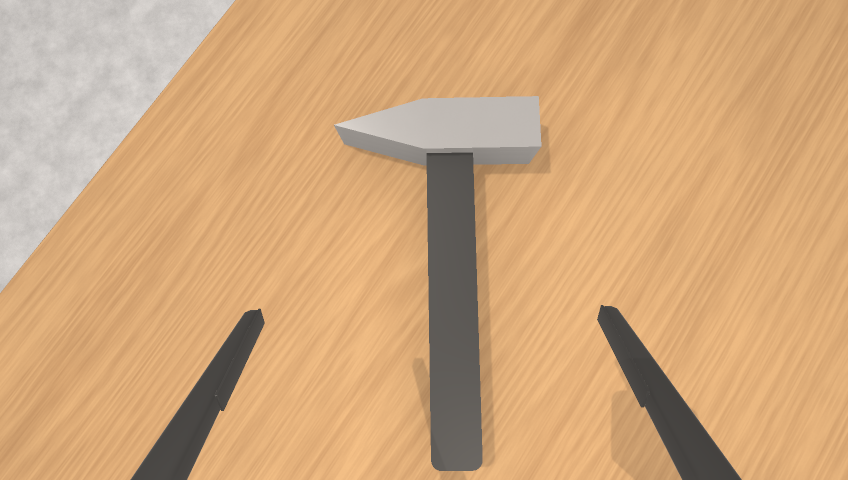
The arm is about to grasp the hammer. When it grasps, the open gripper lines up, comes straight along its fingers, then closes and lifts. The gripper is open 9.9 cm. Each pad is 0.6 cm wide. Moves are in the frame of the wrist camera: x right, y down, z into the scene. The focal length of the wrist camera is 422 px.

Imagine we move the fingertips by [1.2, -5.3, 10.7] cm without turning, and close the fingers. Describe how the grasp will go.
It's held firmly, and lifts cleanly.

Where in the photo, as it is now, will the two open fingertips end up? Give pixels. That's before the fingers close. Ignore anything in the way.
[359, 183] and [540, 180]

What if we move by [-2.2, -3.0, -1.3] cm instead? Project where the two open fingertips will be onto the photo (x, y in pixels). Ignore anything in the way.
[160, 212] and [533, 207]

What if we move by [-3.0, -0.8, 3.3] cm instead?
[215, 277] and [479, 274]

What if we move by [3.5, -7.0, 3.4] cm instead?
[391, 113] and [654, 108]

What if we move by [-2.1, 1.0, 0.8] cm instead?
[204, 342] and [519, 339]
